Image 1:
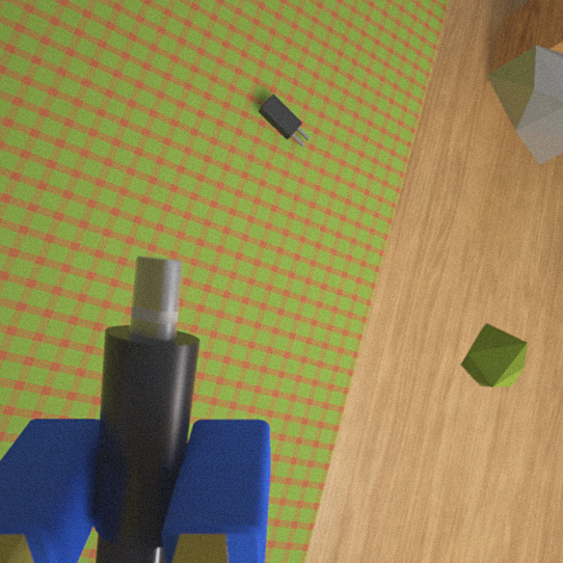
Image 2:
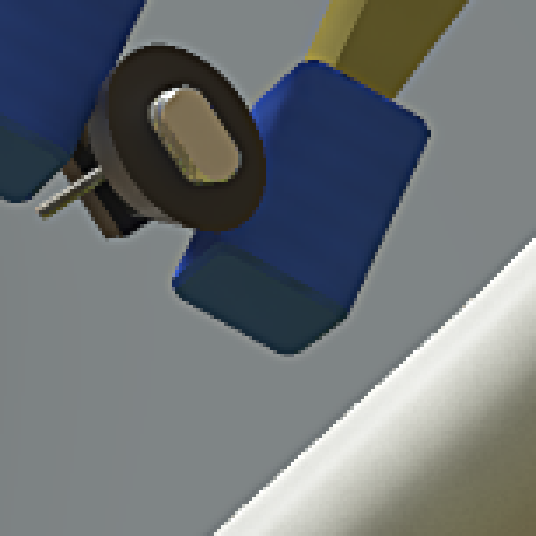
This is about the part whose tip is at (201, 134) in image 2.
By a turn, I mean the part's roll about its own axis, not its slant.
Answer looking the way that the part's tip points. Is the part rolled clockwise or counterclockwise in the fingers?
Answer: counterclockwise
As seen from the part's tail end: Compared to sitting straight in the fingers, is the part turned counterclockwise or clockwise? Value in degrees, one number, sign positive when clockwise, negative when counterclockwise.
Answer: -27.7
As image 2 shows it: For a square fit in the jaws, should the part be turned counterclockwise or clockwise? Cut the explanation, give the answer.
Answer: counterclockwise
